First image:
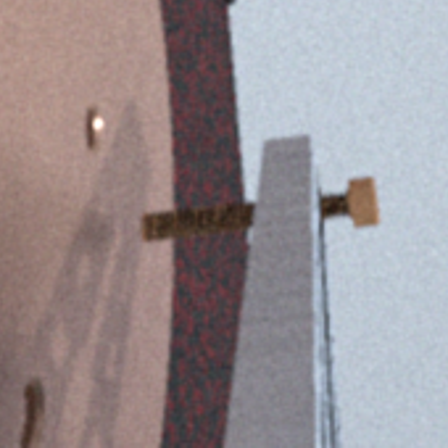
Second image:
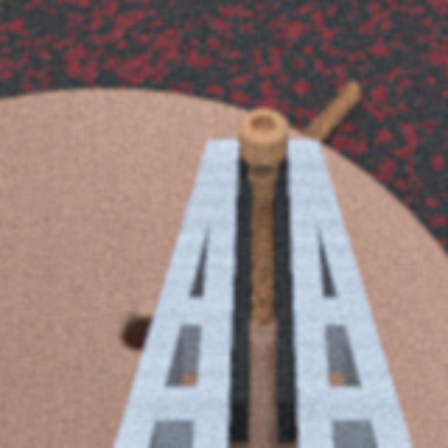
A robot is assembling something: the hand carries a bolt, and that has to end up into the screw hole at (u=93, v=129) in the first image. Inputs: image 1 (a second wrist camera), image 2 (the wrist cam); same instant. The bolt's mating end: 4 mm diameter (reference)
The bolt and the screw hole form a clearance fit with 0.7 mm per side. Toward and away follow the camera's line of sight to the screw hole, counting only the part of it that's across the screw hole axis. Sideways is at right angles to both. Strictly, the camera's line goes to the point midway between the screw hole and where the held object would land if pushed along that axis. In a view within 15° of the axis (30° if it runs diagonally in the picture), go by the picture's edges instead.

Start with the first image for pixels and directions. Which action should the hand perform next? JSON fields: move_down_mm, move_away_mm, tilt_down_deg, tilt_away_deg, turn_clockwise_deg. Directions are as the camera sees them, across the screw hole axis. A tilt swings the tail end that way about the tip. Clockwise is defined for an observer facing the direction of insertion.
{"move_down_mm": -13.1, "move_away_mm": -10.9, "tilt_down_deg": 0, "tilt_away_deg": 0, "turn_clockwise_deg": 0}
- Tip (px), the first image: [144, 227]
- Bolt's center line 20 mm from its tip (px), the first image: [286, 211]
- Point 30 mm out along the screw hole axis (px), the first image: [317, 102]
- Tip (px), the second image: [263, 315]
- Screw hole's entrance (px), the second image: [141, 328]
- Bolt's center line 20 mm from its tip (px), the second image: [263, 202]
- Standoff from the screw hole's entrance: 3.4 mm
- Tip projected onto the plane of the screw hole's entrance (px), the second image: [263, 333]
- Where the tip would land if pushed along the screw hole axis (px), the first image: [120, 230]
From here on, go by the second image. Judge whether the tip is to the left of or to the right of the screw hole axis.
Right
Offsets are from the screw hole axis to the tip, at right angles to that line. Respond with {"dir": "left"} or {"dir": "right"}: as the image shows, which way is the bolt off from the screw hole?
{"dir": "right"}
